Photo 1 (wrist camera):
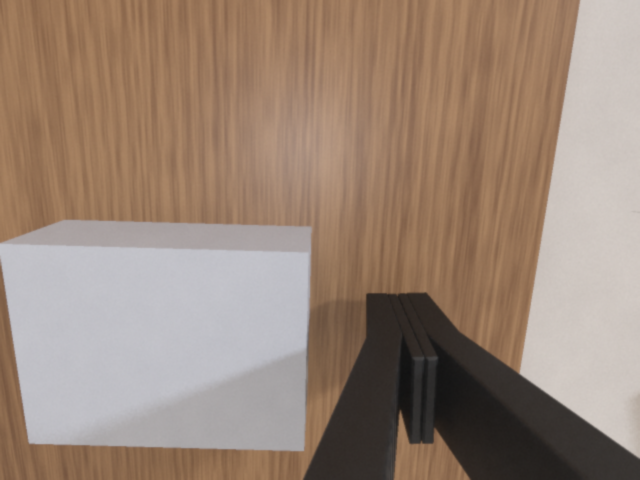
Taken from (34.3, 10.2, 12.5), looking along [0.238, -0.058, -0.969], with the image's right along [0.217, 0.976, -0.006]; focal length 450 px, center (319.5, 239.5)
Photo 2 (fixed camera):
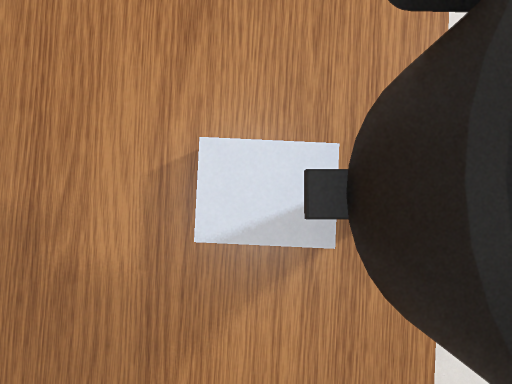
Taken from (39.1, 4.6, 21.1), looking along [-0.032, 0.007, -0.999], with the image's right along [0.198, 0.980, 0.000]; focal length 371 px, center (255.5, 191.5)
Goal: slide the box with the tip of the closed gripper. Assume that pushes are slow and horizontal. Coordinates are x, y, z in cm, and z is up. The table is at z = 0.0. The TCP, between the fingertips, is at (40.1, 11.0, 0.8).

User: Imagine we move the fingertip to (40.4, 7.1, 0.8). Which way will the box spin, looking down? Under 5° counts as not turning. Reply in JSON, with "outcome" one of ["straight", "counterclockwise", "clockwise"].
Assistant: {"outcome": "clockwise"}
